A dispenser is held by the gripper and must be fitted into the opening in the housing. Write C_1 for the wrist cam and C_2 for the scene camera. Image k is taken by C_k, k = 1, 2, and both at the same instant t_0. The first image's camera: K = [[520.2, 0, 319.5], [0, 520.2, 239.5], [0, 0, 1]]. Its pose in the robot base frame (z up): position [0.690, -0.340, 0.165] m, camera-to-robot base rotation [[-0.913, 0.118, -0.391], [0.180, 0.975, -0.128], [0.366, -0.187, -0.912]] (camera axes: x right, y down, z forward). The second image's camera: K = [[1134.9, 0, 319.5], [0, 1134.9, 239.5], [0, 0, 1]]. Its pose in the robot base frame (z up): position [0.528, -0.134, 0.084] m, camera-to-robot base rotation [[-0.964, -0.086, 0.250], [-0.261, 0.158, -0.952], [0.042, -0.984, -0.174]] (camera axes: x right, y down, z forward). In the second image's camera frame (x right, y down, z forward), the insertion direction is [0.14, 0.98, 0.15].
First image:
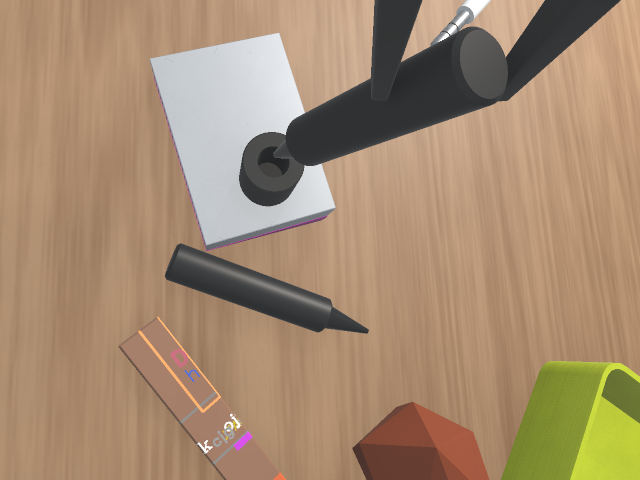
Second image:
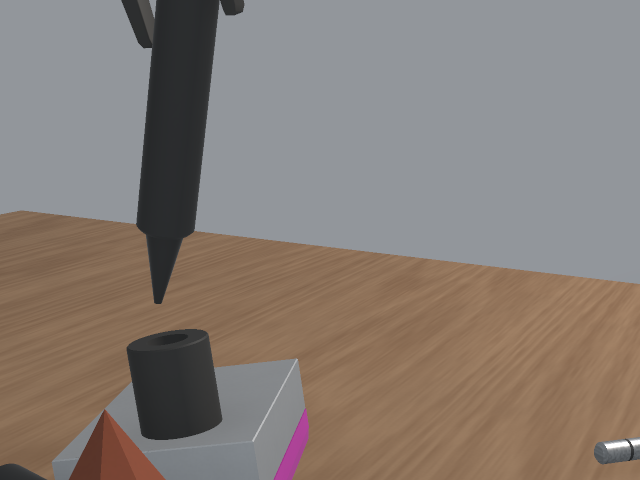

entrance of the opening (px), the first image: [273, 161]
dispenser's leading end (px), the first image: [275, 154]
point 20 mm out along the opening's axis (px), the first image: [281, 142]
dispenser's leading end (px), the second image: [157, 302]
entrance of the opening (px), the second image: [167, 339]
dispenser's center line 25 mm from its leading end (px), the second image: [167, 208]
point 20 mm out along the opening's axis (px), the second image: [154, 261]
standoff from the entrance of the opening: 9.7 mm
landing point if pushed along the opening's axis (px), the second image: [164, 340]
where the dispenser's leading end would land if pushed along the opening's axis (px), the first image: [272, 163]

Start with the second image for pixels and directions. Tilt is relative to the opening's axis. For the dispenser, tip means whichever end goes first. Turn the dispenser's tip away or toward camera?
toward

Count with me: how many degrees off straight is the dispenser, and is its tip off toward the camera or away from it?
15 degrees, away from the camera.

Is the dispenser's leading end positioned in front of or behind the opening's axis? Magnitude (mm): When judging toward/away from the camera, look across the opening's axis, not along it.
0.3 mm in front

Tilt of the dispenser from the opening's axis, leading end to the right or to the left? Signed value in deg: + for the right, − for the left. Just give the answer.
-14

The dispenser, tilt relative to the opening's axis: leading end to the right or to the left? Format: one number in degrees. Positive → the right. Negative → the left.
-14
